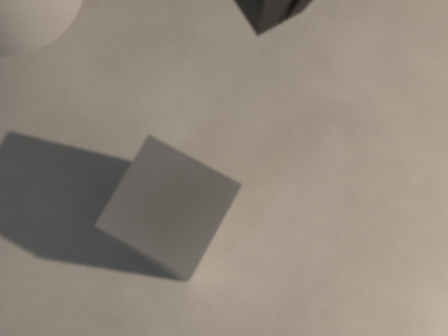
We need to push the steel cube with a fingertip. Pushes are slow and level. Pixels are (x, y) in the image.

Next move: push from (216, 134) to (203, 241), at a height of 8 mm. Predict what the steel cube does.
It slides, and turns clockwise by about 35° (seen from above).
